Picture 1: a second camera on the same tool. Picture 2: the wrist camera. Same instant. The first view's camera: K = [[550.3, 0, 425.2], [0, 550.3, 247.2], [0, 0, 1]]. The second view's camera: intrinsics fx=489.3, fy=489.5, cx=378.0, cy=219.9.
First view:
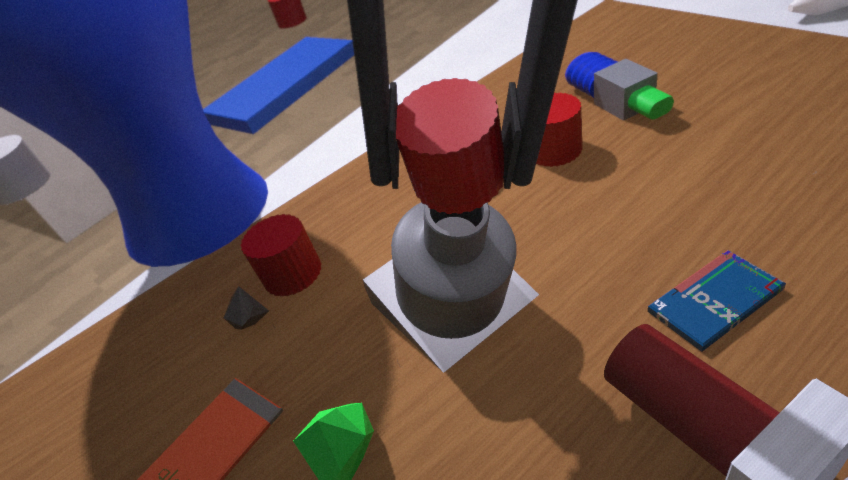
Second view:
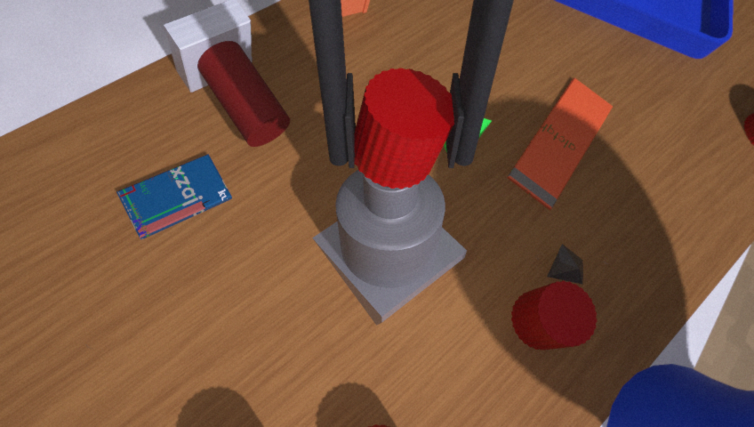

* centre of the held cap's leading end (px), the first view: (458, 175)
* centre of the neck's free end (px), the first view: (456, 209)
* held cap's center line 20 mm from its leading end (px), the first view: (445, 121)
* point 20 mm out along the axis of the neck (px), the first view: (460, 164)
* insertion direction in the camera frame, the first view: [0.00, 0.52, 0.86]
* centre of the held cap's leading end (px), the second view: (392, 154)
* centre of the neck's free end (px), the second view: (391, 168)
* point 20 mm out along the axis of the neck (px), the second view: (393, 125)
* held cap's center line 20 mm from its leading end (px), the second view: (409, 108)
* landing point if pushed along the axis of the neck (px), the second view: (391, 176)
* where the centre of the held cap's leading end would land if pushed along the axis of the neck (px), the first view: (456, 200)
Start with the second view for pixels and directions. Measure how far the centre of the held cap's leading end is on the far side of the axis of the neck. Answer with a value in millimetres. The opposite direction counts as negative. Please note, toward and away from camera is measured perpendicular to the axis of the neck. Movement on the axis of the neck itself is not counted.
-3.4
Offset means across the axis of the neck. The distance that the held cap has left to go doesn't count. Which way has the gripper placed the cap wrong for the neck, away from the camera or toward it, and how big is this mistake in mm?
Toward the camera, 3.4 mm.
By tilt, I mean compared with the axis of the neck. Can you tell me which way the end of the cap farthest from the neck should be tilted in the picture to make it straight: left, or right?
Left
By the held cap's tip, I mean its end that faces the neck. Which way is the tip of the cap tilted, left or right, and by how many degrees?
Left, 12 degrees
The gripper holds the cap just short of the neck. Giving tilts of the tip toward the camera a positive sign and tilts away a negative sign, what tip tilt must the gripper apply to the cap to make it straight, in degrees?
+2°
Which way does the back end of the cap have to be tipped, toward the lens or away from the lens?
Away from the lens
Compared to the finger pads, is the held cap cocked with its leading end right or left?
left
